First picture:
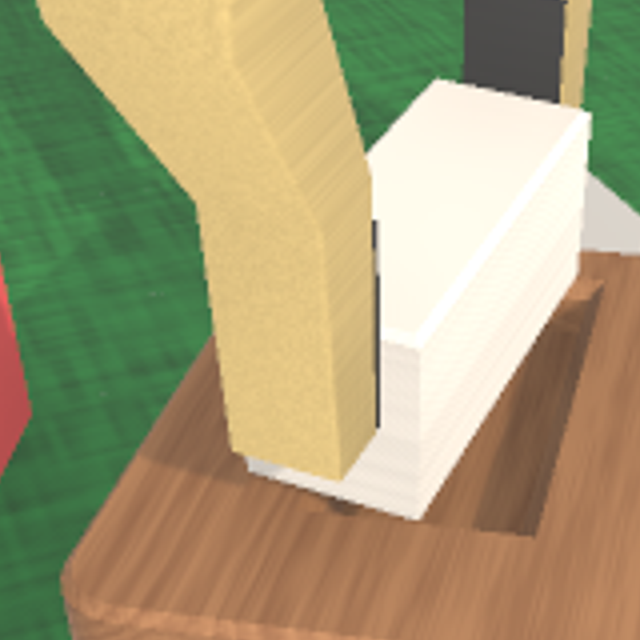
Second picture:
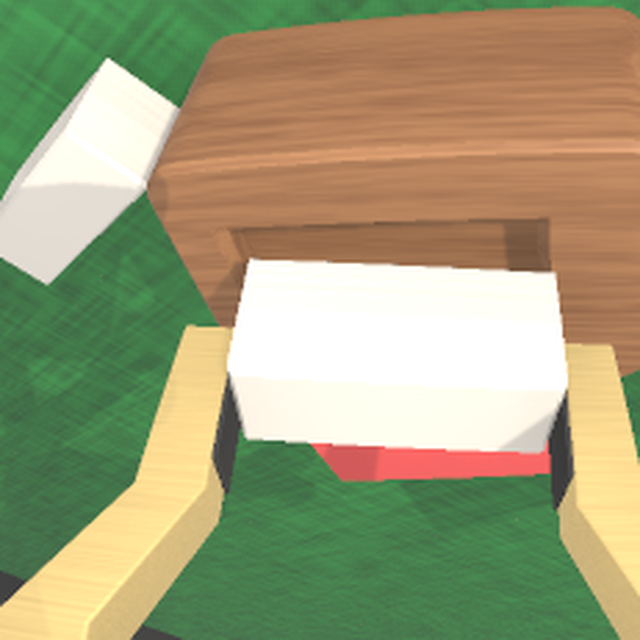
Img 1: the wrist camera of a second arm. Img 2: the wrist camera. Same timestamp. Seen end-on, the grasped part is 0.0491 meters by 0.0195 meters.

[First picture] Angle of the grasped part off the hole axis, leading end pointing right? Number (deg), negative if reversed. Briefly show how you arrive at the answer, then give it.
Leading end at [425, 371]
20 mm back along its center line: [427, 218]
If it were straight, that would be at [420, 209]
The difference has a component of 6.3 px right
At about 9.45 px/mm, that's 6.3 / 9.45 = 0.7 mm
Its rear end leans asin(0.7 / 20) = 2° that way, so its leading end points left
So: -2
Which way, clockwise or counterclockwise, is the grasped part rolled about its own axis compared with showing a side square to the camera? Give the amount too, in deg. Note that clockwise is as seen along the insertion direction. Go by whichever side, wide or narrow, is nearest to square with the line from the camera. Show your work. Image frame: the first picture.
Across its leading end, its midline runs from [354, 352] to [497, 390]
Square to the camera, that would run from [347, 370] to [502, 372]
So it's rolled about 23° clockwise
So: 23° clockwise
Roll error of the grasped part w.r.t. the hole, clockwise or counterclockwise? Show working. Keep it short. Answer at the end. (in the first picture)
Across its leading end, its midline runs from [354, 352] to [497, 390]
Matched to the hole, that would run from [349, 360] to [501, 382]
So it's rolled about 11° clockwise
So: clockwise
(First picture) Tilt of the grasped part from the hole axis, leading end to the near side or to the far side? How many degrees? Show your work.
If it were straight, the grasped part would be seen about 59° from end-on
It's seen about 53° from end-on
Its rear end leans 59 - 53 = 6° to the near side, so its leading end points to the far side
So: 6° to the far side
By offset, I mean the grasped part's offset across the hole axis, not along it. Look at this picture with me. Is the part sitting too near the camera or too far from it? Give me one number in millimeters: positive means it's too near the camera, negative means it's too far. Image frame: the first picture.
+1.2 mm
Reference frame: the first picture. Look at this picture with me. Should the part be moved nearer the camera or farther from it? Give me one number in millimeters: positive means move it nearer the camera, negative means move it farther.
-1.2 mm
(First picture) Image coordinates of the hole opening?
[467, 383]
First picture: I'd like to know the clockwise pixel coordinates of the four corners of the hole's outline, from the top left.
[425, 272], [588, 286], [519, 523], [320, 500]
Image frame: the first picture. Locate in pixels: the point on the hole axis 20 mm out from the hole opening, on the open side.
[466, 224]
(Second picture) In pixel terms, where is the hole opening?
[385, 273]
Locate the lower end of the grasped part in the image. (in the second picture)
[400, 301]
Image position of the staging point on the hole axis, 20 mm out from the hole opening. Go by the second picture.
[369, 375]
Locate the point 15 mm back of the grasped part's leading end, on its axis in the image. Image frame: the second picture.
[397, 374]
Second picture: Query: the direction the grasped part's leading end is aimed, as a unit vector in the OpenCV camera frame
[0.06, -0.78, 0.62]
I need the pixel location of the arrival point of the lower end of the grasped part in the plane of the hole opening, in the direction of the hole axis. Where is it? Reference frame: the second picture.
[402, 290]
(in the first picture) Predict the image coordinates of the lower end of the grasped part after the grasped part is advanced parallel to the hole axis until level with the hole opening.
[425, 389]
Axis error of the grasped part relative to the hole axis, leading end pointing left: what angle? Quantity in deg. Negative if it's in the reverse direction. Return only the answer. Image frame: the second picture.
4
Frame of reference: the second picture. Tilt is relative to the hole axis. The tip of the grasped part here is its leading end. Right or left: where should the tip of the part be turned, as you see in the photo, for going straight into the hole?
right
